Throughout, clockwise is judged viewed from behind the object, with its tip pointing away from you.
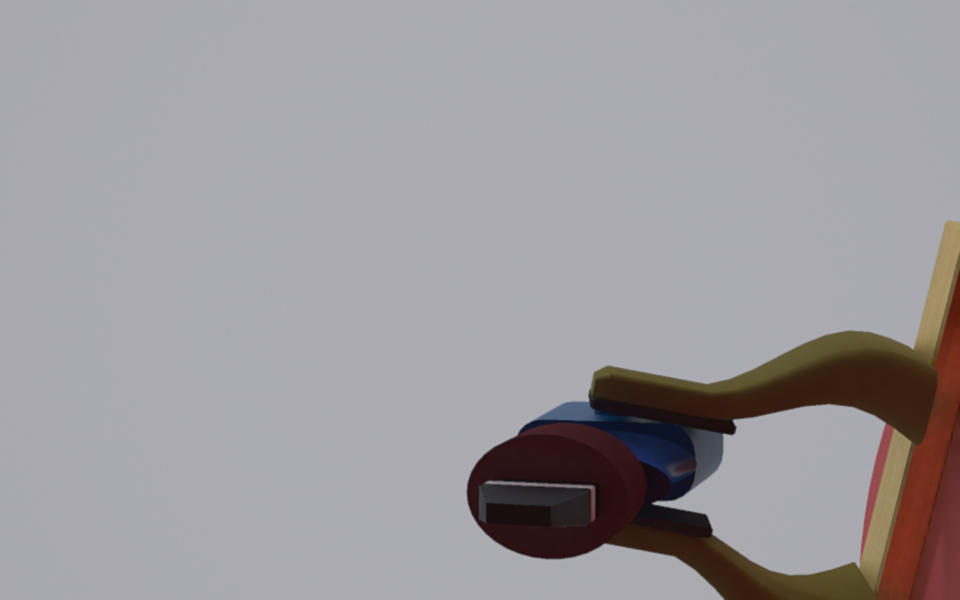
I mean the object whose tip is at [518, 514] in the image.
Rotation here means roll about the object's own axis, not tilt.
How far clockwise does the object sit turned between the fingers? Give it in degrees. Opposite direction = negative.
+13
